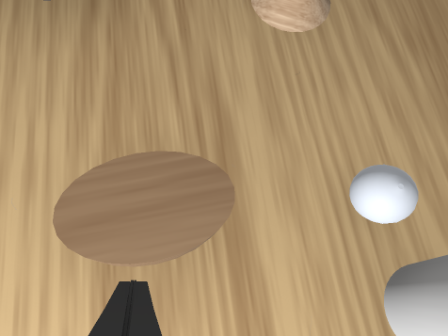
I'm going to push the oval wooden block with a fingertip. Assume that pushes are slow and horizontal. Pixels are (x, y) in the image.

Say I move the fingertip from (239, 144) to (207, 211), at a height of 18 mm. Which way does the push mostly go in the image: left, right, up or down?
down

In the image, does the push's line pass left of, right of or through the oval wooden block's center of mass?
Right of it

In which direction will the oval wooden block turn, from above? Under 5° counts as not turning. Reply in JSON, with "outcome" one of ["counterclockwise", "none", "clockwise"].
{"outcome": "clockwise"}
